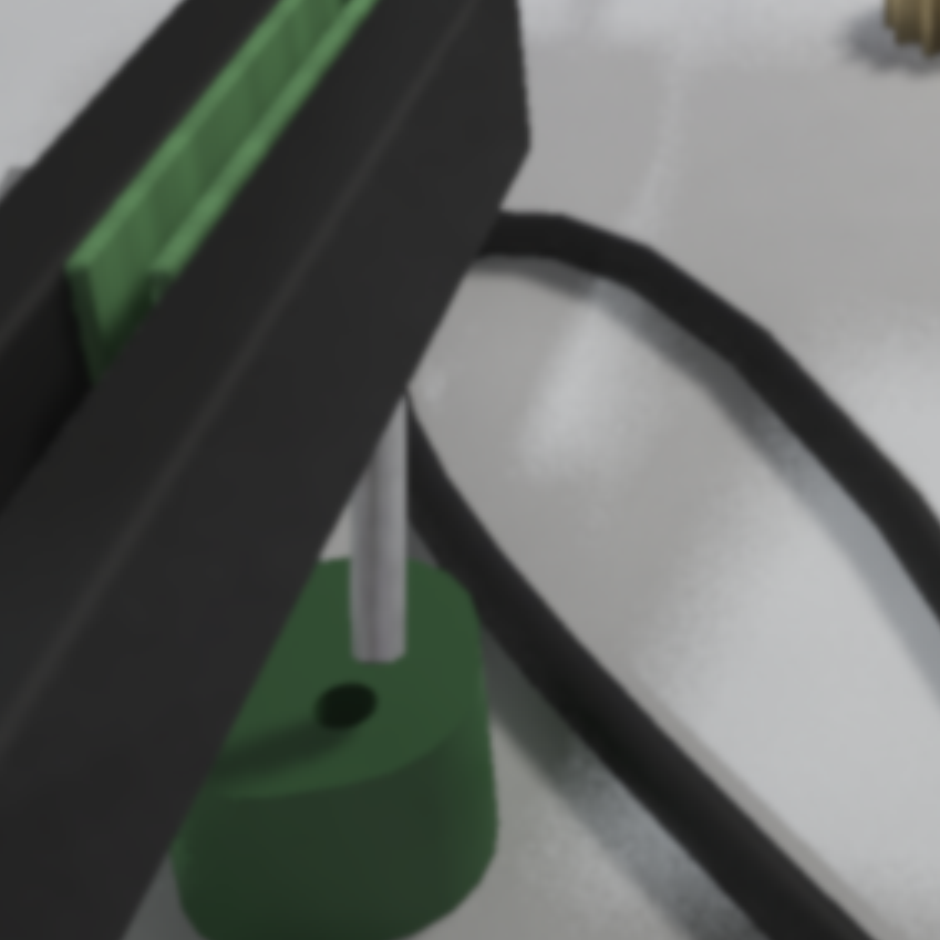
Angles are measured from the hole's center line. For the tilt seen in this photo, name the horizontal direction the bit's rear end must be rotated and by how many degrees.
Left, 8°

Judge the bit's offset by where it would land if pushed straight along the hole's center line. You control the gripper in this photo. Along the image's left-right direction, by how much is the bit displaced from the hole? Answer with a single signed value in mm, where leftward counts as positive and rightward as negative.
-2.8 mm

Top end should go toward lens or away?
toward

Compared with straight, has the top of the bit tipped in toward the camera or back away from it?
It has tipped 19 degrees back away from the camera.

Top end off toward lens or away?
away
